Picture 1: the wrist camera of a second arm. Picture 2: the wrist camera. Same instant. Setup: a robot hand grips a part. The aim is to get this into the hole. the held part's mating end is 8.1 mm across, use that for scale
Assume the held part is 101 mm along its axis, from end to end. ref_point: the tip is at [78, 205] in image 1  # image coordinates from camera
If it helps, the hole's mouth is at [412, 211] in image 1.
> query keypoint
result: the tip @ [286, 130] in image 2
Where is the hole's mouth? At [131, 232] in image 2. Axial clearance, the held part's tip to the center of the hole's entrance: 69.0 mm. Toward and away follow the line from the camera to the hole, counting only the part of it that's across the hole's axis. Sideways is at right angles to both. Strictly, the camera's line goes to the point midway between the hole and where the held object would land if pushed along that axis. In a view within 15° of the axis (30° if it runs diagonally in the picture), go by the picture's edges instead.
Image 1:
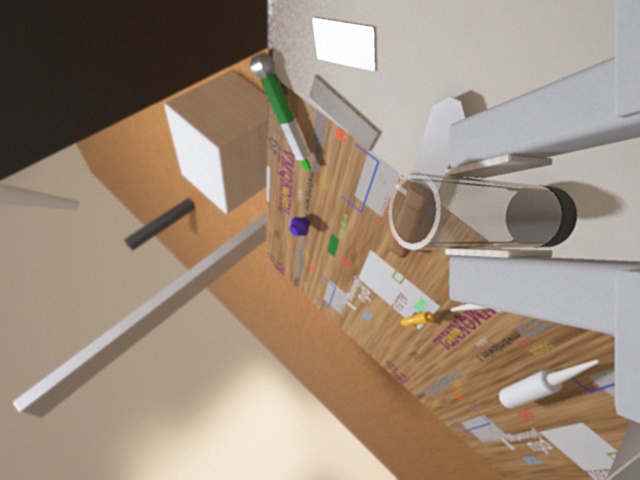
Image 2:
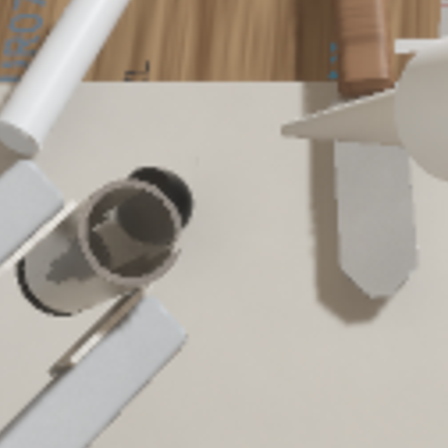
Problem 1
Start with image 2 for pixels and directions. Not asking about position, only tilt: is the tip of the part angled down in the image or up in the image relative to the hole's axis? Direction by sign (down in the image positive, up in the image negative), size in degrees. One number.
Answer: -9

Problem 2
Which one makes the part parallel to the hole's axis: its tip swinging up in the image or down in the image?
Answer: Down

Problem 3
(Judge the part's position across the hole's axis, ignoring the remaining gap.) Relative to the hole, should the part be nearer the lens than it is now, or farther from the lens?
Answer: Nearer

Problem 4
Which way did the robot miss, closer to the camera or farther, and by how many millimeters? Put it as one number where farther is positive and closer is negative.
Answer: +1.7 mm
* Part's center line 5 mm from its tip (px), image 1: [41, 200]
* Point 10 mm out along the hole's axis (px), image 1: [378, 209]
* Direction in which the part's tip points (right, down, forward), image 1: [0.82, 0.13, 0.56]
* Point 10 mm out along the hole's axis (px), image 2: [148, 222]
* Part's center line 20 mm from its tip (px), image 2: [353, 122]
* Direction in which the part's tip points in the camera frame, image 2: [-0.35, 0.04, 0.94]
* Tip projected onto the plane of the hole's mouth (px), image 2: [134, 218]
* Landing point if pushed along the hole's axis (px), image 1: [406, 217]
